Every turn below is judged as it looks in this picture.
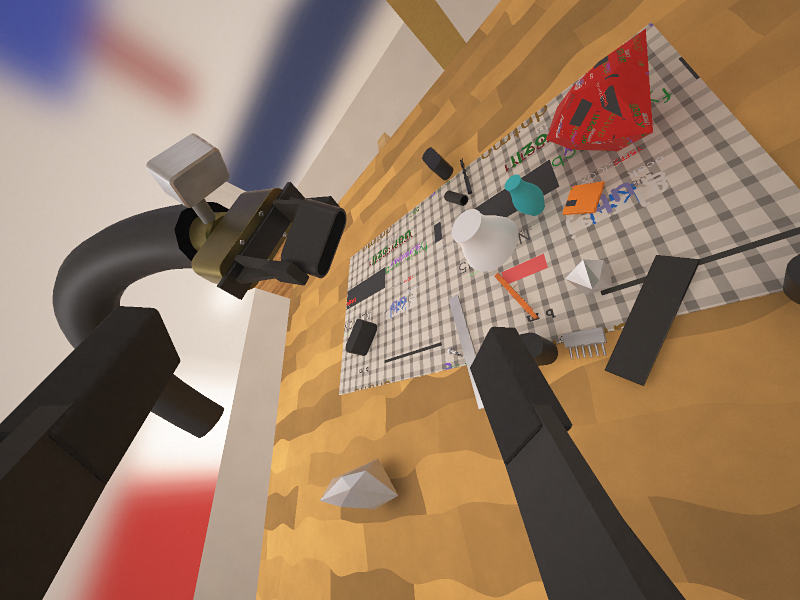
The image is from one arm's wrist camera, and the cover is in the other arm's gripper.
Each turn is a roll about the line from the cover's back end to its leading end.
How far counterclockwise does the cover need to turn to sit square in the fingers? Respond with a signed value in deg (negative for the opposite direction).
-16.5
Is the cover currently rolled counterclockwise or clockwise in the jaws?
Counterclockwise
